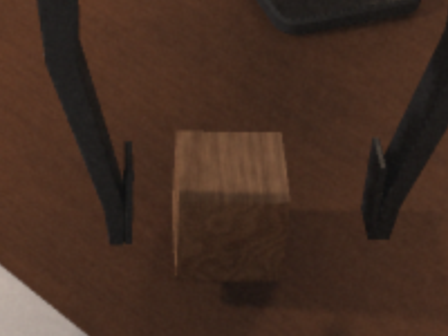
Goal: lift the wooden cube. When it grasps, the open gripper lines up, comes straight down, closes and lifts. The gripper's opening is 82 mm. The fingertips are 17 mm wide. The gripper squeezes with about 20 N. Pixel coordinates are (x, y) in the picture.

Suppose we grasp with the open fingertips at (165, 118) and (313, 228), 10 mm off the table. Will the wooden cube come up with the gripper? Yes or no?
No
